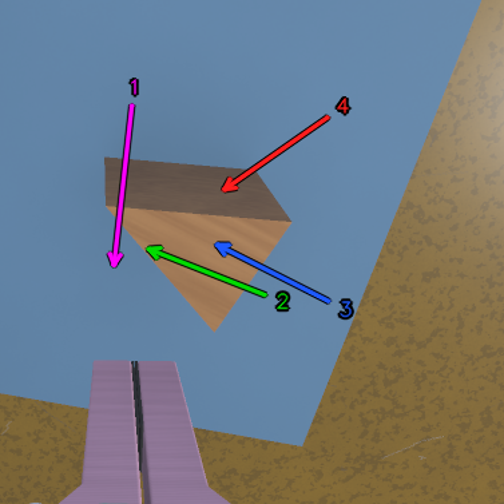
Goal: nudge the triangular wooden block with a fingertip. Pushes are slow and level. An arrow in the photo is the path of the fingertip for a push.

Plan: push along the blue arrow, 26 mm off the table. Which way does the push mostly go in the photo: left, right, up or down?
left

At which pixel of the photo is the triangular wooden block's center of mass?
(193, 223)

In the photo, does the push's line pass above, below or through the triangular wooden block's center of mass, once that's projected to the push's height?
Through it

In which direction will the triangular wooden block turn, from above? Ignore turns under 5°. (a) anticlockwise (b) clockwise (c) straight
c
